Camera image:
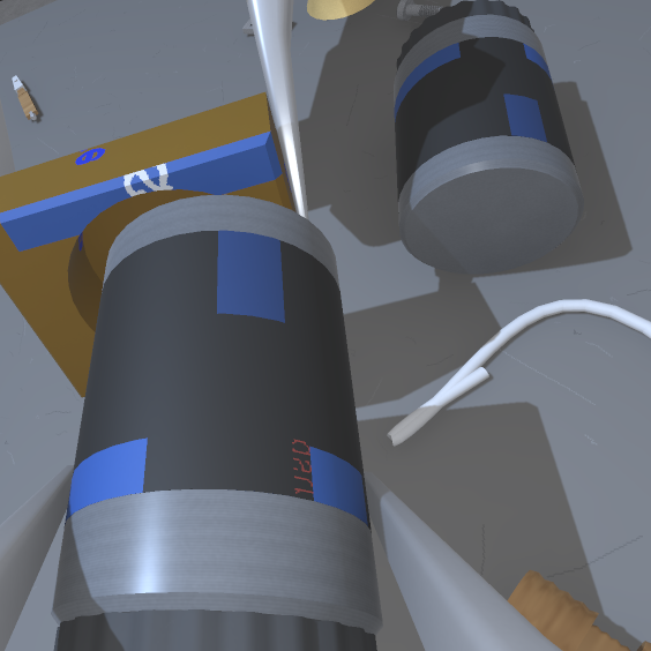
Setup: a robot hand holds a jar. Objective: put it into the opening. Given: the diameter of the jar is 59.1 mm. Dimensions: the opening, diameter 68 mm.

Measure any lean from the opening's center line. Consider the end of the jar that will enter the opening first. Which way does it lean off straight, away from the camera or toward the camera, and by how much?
Toward the camera, 13°

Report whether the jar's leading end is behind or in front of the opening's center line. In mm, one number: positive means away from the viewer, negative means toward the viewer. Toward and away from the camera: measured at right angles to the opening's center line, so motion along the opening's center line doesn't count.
-18.5

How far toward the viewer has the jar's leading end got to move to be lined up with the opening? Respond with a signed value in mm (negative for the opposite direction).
-18.5

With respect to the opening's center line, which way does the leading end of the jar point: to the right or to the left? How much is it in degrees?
1° left

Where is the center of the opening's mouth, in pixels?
x=181, y=289

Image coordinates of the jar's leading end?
x=220, y=273

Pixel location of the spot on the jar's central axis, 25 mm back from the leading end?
x=219, y=354

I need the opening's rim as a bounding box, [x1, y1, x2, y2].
[68, 190, 294, 366]

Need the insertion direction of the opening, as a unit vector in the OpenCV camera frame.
[0.04, -0.67, 0.74]

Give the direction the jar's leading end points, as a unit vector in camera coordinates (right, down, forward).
[0.03, -0.82, 0.58]

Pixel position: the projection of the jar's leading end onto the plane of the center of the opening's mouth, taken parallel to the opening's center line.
x=221, y=240
